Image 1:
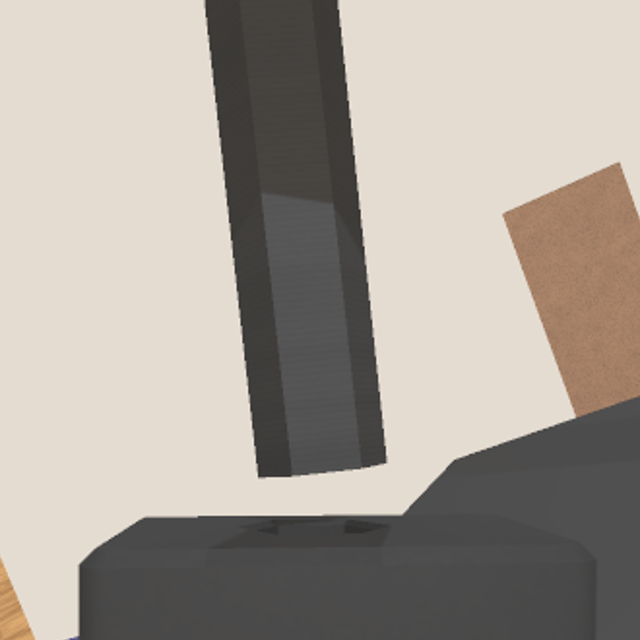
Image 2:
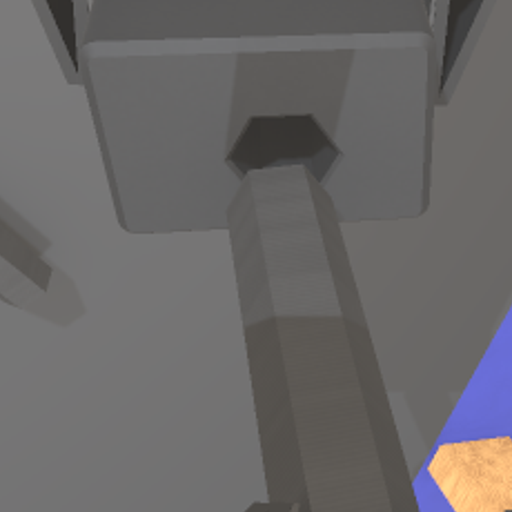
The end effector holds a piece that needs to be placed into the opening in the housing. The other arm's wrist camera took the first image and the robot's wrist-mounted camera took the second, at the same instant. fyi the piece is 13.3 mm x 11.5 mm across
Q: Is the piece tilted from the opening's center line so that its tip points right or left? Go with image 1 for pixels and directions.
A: right
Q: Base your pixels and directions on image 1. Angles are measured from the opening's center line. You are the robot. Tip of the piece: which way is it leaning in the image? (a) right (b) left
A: a
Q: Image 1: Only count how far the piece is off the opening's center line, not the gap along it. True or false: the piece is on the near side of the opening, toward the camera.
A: False
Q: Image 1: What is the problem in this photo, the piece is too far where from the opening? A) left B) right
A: B
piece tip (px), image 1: (323, 470)
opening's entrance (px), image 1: (314, 526)
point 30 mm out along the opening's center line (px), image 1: (314, 217)
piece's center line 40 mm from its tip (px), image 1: (279, 72)
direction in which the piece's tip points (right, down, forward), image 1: [0.11, 0.99, 0.04]
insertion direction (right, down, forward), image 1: [0.00, 1.00, 0.03]
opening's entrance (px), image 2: (284, 158)
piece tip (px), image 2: (279, 203)
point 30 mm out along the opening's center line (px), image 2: (292, 327)
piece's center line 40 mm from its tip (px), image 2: (334, 462)
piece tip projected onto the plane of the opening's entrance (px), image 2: (278, 178)
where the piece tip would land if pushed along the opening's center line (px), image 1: (323, 522)
